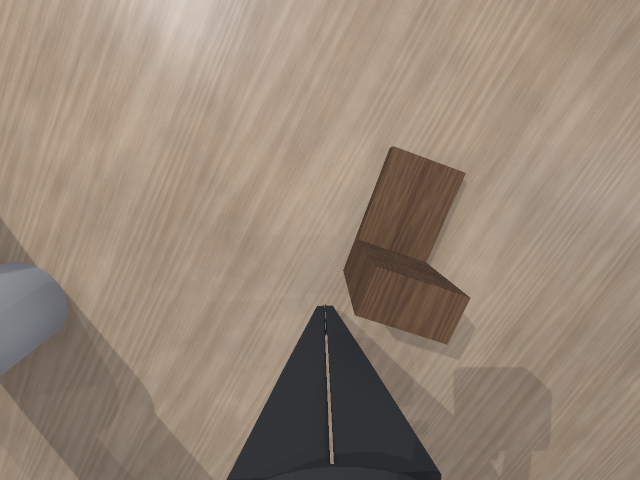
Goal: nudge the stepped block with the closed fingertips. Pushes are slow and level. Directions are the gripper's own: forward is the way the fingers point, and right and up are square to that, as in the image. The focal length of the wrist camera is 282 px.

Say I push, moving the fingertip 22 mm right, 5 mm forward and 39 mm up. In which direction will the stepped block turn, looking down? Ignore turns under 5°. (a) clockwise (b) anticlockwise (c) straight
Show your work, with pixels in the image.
The push goes from (325, 311) to (357, 254).
In the image, it goes mostly up.
The center of mass is at (398, 260). Projected to the push's height, it's at (392, 254).
The push's line passes left of the center of mass.
Pushing up, left of the center of mass, turns it clockwise.
Answer: a
